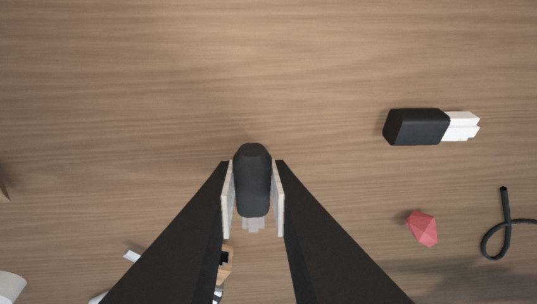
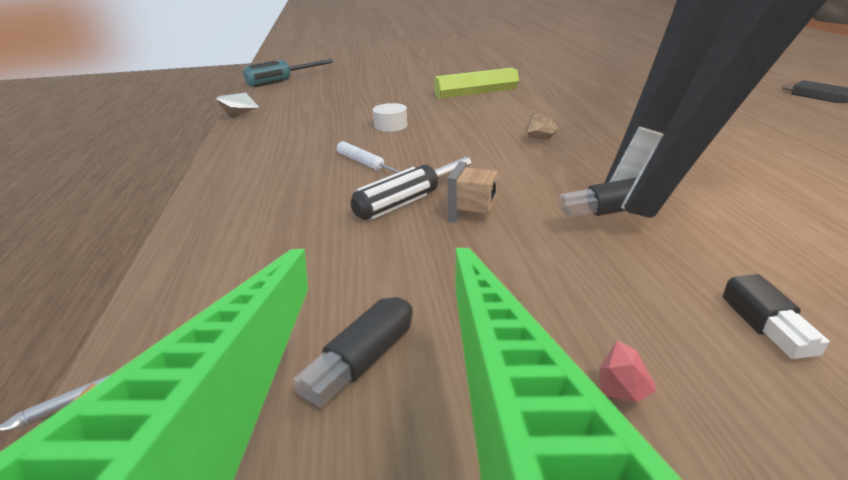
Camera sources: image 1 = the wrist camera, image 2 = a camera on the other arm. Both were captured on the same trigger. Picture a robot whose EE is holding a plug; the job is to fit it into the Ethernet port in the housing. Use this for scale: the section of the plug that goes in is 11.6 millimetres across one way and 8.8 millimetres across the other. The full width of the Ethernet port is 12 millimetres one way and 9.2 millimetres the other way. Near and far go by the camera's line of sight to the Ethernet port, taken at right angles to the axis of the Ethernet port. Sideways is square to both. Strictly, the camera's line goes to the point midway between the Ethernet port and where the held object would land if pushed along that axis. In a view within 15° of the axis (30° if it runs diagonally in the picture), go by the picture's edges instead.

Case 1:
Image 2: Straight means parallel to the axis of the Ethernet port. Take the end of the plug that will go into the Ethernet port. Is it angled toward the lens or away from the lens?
Toward the lens
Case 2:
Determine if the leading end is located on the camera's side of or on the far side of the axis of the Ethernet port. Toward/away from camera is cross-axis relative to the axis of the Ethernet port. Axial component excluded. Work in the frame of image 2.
Camera's side
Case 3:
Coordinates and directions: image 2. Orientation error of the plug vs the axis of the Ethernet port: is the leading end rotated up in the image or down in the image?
Down
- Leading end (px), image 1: (253, 223)
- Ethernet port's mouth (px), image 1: (218, 255)
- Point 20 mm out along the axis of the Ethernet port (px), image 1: (232, 237)
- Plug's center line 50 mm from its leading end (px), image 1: (252, 154)
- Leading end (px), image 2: (562, 206)
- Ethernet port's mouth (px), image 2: (493, 192)
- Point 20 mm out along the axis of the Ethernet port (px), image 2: (532, 197)
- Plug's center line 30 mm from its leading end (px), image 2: (622, 195)
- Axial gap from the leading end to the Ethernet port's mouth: 36 mm
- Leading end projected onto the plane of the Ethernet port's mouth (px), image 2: (491, 197)
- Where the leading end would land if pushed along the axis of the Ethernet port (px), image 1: (227, 257)
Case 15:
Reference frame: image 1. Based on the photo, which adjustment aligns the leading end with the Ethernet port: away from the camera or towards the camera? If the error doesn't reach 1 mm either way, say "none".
Towards
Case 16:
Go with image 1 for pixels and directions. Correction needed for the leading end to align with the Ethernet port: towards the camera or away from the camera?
Towards
